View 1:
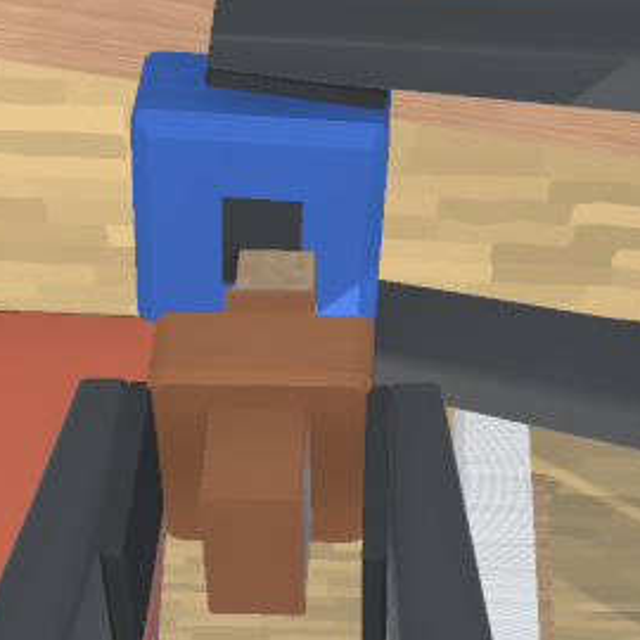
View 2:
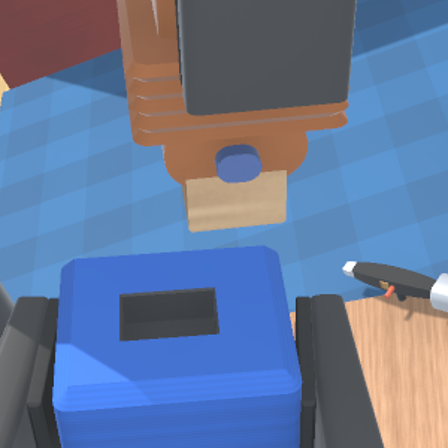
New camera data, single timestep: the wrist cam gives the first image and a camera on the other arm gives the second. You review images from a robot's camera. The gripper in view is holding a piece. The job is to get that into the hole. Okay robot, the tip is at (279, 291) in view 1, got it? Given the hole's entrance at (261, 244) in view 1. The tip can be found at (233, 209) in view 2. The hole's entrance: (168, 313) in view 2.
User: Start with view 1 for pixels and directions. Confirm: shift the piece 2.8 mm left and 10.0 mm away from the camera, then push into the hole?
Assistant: Not yet. Twist the piece 3.3° clockwise, as seen from its back end. Then make that move, and push it straight in.
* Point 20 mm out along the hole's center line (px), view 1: (249, 347)
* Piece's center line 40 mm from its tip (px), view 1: (254, 555)
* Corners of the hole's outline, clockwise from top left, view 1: (224, 198), (300, 203), (296, 287), (224, 283)
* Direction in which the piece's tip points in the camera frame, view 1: [0.00, -0.65, 0.76]
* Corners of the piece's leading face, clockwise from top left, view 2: (185, 195), (272, 186), (283, 222), (191, 232)
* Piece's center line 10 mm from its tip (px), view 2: (231, 145)
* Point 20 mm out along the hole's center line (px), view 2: (159, 204)
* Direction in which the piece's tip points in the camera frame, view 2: [0.01, 0.76, 0.65]
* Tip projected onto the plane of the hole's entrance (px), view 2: (236, 324)
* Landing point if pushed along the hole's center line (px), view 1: (289, 184)

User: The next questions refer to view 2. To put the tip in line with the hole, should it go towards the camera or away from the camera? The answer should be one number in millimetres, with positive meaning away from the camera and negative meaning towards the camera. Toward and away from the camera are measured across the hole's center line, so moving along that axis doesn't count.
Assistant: 3.1

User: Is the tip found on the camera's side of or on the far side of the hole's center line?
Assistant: Camera's side
